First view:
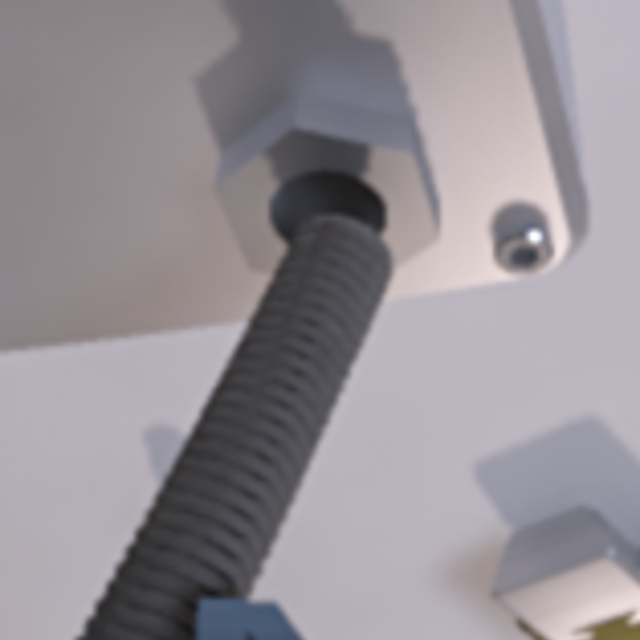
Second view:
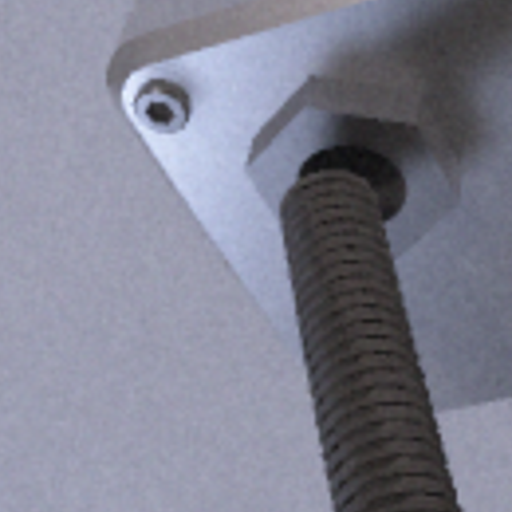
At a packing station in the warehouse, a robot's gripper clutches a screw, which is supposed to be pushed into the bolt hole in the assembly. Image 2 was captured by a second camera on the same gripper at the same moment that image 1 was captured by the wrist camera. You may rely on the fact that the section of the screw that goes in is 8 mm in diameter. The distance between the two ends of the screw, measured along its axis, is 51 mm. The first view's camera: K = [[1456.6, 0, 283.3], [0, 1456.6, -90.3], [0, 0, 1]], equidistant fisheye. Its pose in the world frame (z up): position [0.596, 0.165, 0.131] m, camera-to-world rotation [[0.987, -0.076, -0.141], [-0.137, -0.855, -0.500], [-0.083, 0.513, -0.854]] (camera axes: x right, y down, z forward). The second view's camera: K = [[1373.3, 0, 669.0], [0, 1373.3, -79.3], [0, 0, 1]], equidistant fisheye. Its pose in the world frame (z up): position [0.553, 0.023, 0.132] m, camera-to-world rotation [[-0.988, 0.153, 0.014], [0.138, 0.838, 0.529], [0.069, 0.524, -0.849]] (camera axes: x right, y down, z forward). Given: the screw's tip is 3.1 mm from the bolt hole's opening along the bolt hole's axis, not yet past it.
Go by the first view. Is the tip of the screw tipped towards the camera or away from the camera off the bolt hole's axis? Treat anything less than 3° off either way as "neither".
neither
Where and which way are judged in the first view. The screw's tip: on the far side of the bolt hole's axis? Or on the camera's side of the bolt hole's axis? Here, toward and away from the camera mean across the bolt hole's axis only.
far side
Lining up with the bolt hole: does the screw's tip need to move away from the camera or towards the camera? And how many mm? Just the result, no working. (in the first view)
towards, 0.9 mm
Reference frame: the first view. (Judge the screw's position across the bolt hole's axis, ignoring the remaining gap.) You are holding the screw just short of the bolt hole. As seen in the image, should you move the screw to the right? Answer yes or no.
No
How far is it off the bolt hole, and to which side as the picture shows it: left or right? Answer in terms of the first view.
1.4 mm to the right
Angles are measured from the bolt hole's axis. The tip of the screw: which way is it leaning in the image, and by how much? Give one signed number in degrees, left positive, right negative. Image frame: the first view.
-14.9°
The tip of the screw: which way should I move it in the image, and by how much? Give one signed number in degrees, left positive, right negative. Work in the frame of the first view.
14.9°
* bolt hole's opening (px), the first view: (328, 215)
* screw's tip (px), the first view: (344, 254)
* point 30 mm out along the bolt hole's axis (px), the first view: (296, 554)
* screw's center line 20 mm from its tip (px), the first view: (246, 456)
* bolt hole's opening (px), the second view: (351, 187)
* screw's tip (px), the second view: (328, 205)
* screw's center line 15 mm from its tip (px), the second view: (359, 350)
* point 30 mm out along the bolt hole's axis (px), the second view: (306, 502)
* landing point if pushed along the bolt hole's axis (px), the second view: (333, 179)
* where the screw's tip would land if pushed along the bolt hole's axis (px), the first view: (346, 225)
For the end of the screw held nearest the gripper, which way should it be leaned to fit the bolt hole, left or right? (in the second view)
left
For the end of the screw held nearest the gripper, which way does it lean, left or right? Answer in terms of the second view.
right
